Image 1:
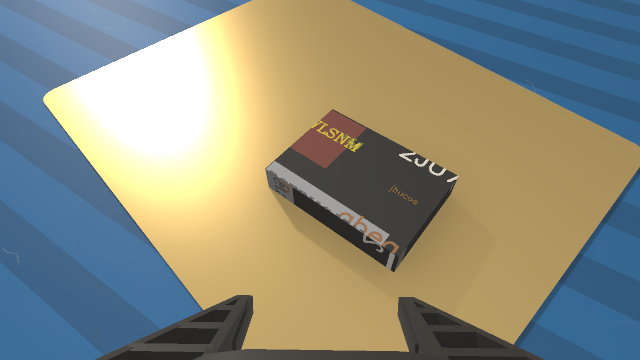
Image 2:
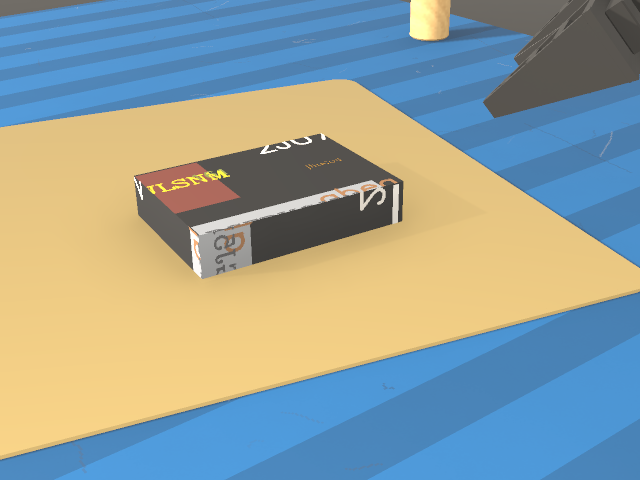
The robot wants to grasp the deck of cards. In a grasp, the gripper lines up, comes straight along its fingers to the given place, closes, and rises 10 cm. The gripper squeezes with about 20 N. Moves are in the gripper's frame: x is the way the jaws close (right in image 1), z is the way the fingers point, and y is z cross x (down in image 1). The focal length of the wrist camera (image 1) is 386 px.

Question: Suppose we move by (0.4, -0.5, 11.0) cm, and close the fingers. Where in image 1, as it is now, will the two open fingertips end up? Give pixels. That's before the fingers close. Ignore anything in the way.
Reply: (294, 198) and (372, 199)

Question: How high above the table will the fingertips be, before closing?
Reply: 1.2 cm

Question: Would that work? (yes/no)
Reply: no
